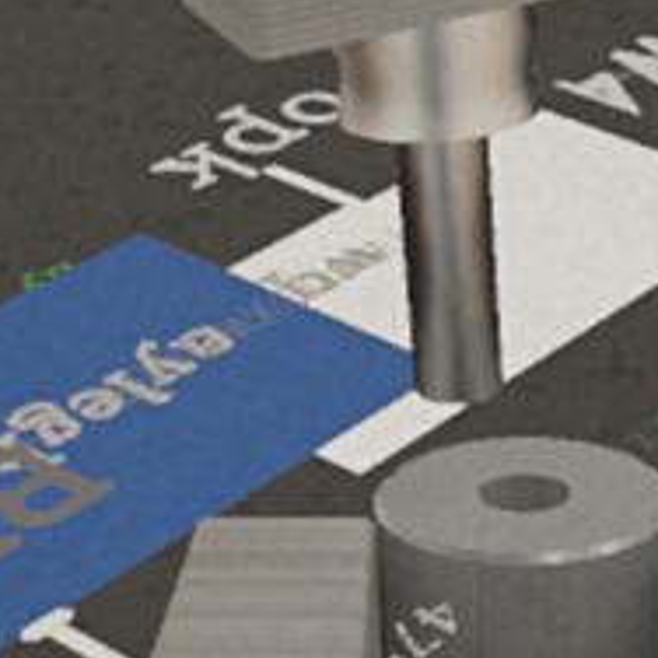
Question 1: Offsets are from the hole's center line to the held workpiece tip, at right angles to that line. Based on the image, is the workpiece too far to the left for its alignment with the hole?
Yes

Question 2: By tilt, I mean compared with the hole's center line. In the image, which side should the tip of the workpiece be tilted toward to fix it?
Left

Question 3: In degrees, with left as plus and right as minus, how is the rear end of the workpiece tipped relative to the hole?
+3°

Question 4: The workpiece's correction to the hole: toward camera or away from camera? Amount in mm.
Away from camera, 5 mm.

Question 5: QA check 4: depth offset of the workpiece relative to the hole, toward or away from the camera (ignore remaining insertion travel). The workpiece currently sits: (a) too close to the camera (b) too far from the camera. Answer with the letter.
a

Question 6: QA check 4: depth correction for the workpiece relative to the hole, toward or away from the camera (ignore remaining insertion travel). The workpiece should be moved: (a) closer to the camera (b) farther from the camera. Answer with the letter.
b
